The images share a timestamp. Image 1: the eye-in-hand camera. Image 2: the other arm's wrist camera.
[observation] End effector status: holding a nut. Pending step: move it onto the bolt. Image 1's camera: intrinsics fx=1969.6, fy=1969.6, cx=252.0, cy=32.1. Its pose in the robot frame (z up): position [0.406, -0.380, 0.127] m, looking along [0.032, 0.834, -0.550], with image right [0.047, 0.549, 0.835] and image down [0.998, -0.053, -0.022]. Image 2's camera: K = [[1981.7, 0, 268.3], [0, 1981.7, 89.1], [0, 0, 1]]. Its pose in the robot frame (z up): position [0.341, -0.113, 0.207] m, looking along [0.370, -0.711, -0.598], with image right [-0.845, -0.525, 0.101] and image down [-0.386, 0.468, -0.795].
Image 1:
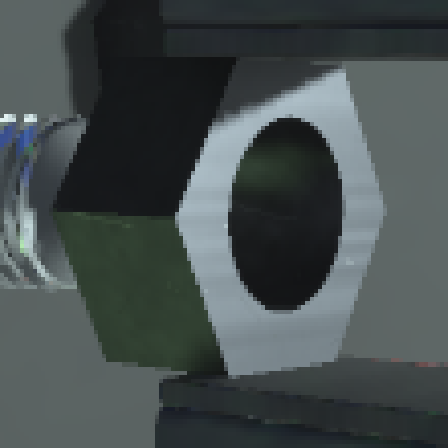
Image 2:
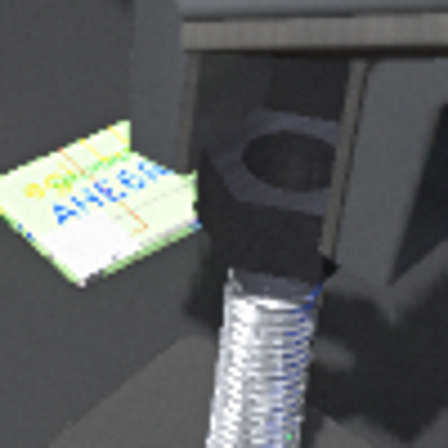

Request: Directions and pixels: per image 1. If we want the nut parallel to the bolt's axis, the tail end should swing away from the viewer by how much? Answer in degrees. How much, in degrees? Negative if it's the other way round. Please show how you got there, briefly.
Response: If it were straight, the nut would be seen about 54° from end-on
It's seen about 50° from end-on
Its tail end leans 54 - 50 = 4° toward the viewer, so its leading end points away from the viewer
Answer: 4

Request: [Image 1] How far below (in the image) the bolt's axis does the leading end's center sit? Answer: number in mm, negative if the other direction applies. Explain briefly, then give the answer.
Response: Leading end at [162, 206], bolt at [77, 203]
Gap along the axis ≈ 7.1 mm
Pushed straight on, it lands at [77, 203]
Its miss has a component of 0.0 px toward the top of the picture
Scale that way ≈ 14.85 px/mm
Offset = 0.0 / 14.85 = 0.0 mm
Answer: 0.0

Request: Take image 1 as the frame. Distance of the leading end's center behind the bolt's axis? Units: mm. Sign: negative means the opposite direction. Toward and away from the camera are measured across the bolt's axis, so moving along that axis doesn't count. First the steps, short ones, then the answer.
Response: Image 1: leading end at [162, 206], bolt at [77, 203]
Image 2: leading end at [282, 229], bolt at [276, 272]
Let g be the gap along the axis, d the offset away from image 1's camera, and s the offset downward in image 1
s ≈ 0.0 mm
In image 1 it looks 5.6 mm out along the axis: 0.78 g + 0.62 d = 5.6
In image 2 it looks 5.3 mm out along the axis: 0.74 g - 0.55 d + 0.38 s = 5.3
Solving: g = 7.2 mm, d = 0.0 mm
Answer: 0.0

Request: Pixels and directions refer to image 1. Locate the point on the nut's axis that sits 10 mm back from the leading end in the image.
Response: [285, 214]

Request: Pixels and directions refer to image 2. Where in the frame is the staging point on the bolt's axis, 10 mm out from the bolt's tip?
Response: [285, 210]

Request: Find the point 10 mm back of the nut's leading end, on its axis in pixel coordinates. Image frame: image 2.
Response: [293, 162]

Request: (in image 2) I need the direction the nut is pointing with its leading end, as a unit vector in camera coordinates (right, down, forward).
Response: [-0.12, 0.83, 0.55]

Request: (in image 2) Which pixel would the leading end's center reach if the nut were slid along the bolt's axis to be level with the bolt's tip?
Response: [276, 272]

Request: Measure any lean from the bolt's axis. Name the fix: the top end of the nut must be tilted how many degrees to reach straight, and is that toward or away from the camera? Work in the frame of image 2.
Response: 4 degrees toward the camera

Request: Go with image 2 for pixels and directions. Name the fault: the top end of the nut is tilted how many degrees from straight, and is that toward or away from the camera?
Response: 4 degrees away from the camera
